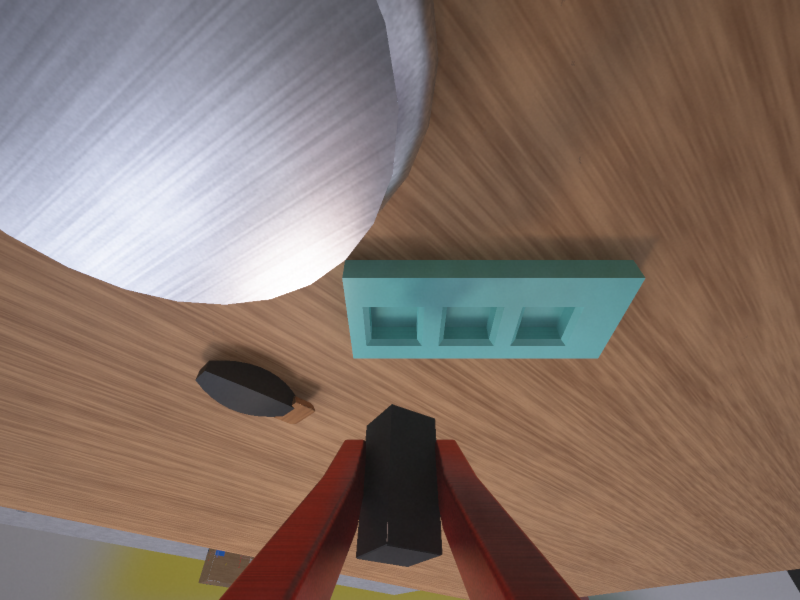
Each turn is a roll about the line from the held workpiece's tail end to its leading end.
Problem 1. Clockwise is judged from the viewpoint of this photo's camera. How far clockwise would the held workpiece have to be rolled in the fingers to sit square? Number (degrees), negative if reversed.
-32
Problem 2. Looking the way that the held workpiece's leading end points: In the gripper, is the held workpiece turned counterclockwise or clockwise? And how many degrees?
32 degrees clockwise
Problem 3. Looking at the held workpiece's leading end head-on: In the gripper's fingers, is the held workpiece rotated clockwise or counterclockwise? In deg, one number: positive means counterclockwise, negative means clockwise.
32
